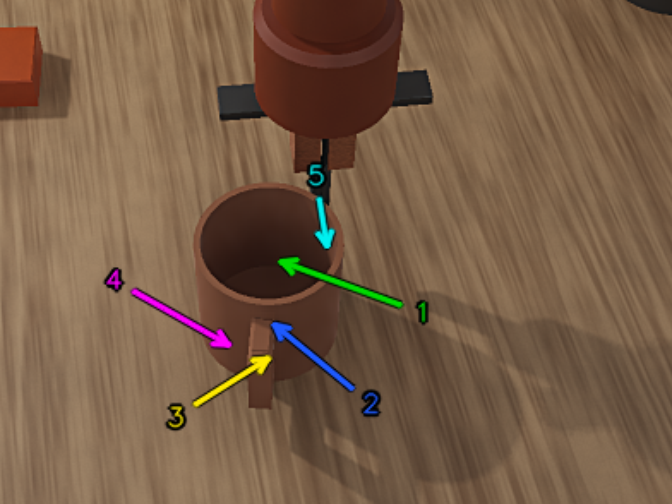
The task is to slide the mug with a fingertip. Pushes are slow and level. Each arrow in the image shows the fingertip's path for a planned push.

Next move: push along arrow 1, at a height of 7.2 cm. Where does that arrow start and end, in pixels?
From [399, 304] to [281, 261]

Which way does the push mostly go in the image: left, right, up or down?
left

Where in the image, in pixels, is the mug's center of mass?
[268, 298]

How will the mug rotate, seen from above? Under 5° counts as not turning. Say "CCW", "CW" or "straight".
straight
